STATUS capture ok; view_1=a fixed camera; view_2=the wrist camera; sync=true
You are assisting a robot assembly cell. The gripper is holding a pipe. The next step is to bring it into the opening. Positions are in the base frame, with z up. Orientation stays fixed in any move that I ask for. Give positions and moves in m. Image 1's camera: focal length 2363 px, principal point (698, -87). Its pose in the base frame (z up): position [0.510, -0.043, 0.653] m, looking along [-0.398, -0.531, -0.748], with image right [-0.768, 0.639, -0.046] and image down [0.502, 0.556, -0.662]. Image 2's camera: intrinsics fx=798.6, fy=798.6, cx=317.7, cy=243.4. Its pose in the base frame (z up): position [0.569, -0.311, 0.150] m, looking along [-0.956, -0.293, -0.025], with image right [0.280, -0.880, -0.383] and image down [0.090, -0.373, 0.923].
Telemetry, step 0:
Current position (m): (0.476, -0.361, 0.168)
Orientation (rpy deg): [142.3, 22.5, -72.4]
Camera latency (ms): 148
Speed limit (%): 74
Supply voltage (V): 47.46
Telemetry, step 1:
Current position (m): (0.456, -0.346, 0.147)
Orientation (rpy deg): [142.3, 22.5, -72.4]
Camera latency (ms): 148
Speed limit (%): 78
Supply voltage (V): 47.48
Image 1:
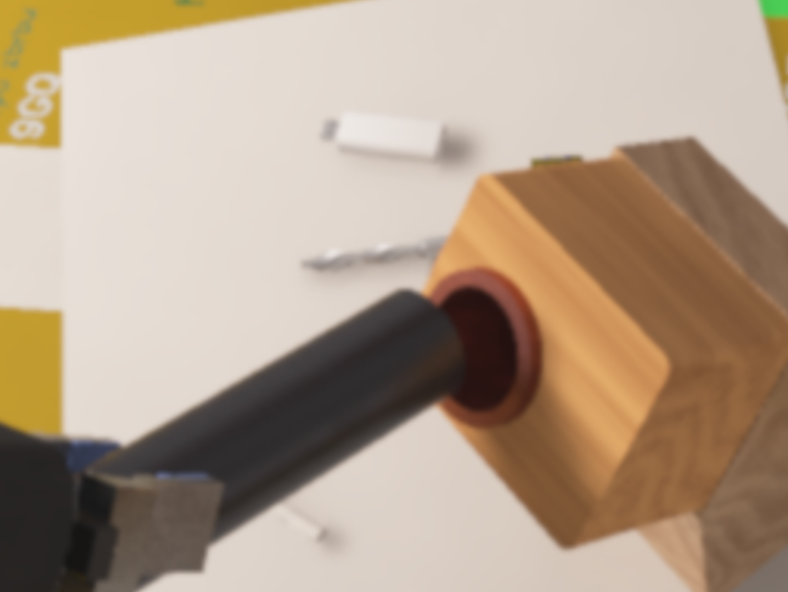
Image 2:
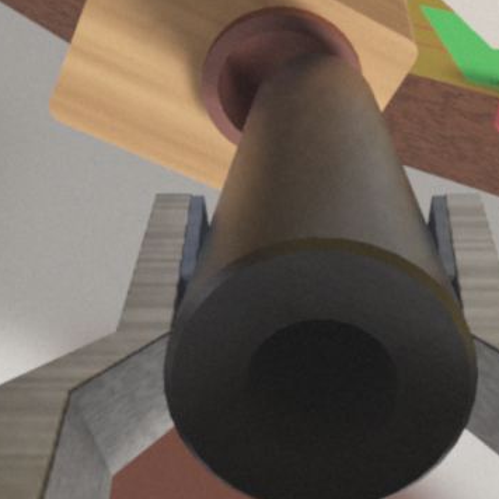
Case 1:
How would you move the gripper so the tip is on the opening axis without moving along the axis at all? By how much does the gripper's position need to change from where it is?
(-0.002, 0.008, 0.002)
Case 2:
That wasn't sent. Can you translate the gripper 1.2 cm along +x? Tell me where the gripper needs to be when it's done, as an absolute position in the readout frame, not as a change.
(0.468, -0.346, 0.147)
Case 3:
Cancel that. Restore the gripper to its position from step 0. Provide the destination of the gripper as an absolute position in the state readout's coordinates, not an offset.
(0.476, -0.361, 0.168)
